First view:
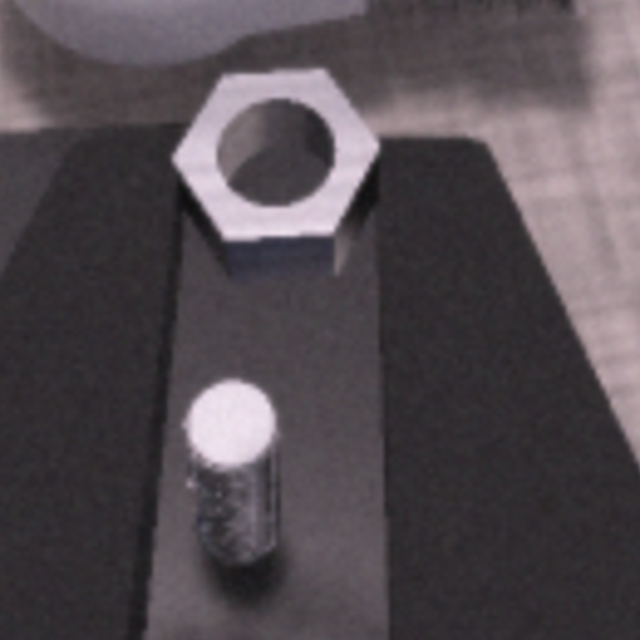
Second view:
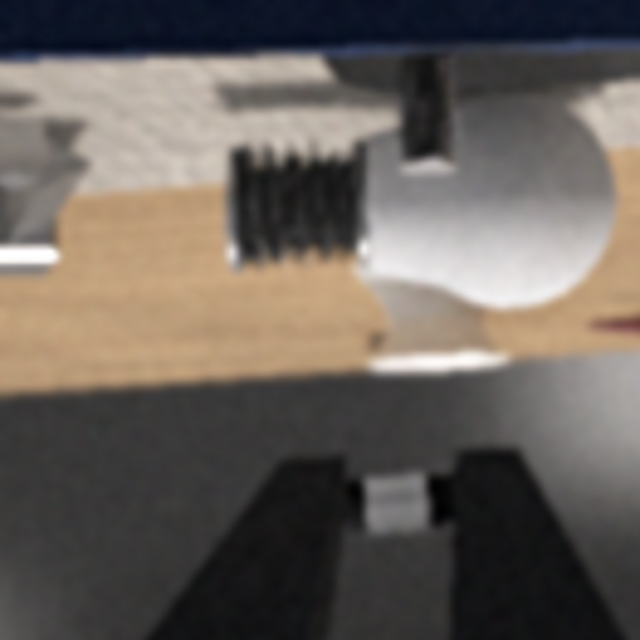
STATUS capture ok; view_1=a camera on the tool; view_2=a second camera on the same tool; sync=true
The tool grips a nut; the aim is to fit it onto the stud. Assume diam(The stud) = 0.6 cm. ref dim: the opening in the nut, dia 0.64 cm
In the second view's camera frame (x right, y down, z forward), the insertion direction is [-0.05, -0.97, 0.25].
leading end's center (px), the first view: (281,199)
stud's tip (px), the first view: (231,423)
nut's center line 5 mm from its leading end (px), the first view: (276,153)
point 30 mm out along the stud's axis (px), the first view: (215,178)
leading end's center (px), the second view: (400,475)
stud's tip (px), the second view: (428,169)
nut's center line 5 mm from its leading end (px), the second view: (404,529)
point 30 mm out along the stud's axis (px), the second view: (439,477)
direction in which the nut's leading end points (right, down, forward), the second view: [-0.09, -0.96, 0.27]
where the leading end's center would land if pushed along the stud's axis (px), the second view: (390,168)
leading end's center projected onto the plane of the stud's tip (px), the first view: (288,439)
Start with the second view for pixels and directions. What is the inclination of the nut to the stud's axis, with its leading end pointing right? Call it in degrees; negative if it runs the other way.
-2
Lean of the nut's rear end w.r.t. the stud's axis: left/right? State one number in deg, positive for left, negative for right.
-2
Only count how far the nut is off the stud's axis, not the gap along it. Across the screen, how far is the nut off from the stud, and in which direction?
3.7 mm to the left
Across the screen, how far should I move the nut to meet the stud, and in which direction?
3.7 mm to the right
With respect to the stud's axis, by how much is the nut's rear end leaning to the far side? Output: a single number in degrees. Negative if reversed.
-1
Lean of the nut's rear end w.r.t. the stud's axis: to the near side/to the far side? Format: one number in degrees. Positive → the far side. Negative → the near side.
-1
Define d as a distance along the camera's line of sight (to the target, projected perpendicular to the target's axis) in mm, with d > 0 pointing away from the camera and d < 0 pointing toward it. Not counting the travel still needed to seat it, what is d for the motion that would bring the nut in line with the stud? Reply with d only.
0.9
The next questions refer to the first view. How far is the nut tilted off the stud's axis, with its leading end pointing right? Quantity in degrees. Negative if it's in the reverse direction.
2
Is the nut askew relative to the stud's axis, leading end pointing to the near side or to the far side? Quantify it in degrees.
far side, 1°
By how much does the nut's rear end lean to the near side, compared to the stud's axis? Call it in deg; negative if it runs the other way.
1
